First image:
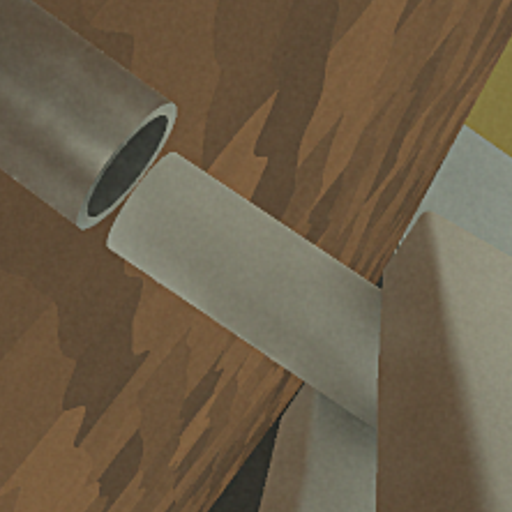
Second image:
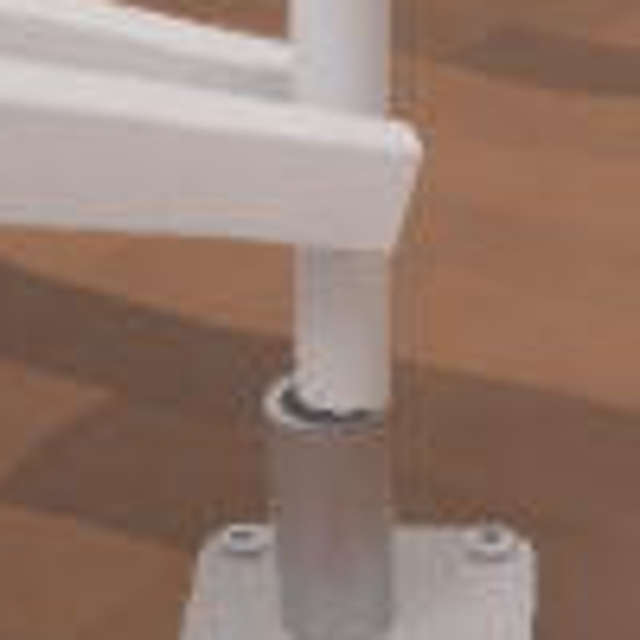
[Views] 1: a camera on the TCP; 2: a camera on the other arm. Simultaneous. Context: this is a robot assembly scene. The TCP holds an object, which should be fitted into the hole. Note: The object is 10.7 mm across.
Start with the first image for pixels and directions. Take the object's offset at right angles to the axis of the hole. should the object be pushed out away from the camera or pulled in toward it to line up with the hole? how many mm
pulled in toward the camera, 2.5 mm
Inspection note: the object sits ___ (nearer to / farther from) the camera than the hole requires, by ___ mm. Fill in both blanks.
Farther from, 2.5 mm
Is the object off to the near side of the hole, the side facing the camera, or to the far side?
far
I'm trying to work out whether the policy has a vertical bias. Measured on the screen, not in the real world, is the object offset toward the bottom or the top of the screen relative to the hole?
Bottom
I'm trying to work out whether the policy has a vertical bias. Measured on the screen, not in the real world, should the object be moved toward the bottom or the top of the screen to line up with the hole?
Top
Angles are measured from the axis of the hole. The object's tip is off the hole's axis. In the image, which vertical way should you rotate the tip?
Up
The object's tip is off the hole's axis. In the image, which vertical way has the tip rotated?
Down
